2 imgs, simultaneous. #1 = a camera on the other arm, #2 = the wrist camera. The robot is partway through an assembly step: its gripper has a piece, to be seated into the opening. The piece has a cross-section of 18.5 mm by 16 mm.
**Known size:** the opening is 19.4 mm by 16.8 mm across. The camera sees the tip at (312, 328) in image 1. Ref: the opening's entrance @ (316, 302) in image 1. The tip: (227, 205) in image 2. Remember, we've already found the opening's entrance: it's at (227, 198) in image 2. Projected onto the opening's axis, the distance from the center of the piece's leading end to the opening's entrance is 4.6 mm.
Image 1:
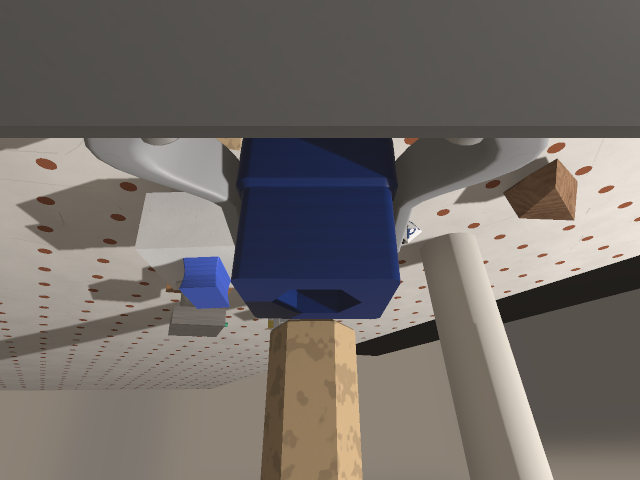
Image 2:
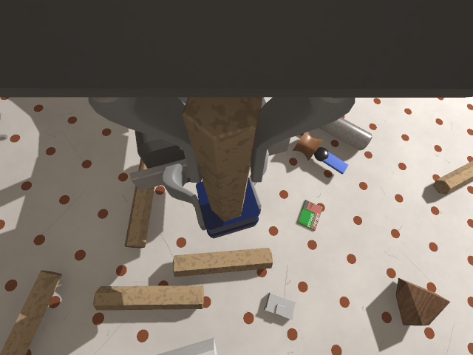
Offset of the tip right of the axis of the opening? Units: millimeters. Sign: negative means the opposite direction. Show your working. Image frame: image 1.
Tip at (312, 328), opening at (316, 302)
Gap along the axis ≈ 4.6 mm
Pushed straight in, it lands at (312, 308)
Its miss has a component of 3.5 px left
Scale that way ≈ 4.56 px/mm
Offset = 3.5 / 4.56 = 0.8 mm
Final answer: -0.8

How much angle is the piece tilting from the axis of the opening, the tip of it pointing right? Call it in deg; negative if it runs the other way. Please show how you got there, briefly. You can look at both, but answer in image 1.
Tip at (312, 328)
20 mm back along its center line: (311, 433)
If it were straight, that would be at (310, 433)
The difference has a component of 0.9 px right
At about 5.2 px/mm, that's 0.9 / 5.2 = 0.2 mm
Its rear end leans asin(0.2 / 20) = 1° that way, so its tip points left
Final answer: -1

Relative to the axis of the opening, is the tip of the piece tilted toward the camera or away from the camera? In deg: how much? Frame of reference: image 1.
away, 2°

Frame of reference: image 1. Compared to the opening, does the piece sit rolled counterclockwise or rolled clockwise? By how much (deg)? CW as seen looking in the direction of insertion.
counterclockwise, 1°

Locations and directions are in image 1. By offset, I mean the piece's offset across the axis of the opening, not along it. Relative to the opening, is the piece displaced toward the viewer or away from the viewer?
Away from the viewer

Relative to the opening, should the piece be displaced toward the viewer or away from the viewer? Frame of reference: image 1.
Toward the viewer
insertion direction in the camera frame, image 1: [0.01, -0.89, 0.45]
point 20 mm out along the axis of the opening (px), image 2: (226, 189)
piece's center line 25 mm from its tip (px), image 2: (227, 191)
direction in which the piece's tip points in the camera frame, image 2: [-0.02, 0.35, 0.94]
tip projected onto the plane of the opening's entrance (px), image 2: (228, 206)

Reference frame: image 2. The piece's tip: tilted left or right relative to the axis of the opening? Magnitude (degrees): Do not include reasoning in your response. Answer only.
0°
